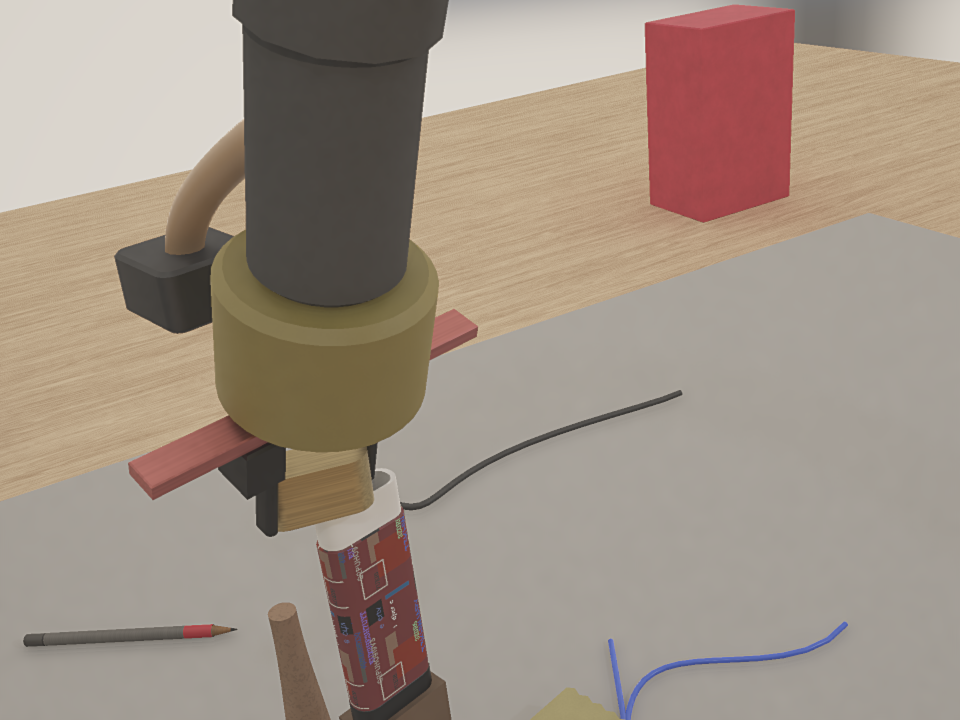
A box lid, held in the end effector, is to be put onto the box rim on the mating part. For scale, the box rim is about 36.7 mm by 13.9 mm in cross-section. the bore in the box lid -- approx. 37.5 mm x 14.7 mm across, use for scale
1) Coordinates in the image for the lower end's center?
[319, 508]
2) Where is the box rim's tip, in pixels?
[354, 491]
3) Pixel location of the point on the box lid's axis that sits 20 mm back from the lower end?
[311, 463]
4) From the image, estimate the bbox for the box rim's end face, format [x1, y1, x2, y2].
[311, 468, 395, 515]
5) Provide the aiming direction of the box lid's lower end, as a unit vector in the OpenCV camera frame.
[0.07, 0.88, 0.46]
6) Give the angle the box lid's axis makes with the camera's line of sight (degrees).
55°
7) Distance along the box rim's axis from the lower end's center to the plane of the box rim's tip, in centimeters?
0.15 cm
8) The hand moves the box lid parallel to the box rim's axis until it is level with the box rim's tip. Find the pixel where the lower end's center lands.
[320, 512]
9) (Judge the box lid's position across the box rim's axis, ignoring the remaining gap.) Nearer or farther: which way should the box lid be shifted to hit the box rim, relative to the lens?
Farther
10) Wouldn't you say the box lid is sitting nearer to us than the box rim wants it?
Yes
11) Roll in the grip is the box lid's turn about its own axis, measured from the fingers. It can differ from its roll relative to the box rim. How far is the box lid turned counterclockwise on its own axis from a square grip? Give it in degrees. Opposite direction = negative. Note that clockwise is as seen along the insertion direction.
-26
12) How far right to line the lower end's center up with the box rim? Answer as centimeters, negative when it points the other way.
1.39
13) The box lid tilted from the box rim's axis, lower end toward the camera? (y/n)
no
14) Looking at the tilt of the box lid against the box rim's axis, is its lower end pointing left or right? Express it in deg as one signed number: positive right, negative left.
-1
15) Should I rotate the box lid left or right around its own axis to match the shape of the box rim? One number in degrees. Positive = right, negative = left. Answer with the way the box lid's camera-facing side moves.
26
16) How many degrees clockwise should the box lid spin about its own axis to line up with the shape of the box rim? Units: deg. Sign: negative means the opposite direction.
-26
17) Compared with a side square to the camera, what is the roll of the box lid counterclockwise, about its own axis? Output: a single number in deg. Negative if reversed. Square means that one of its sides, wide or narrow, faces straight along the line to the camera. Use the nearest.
5
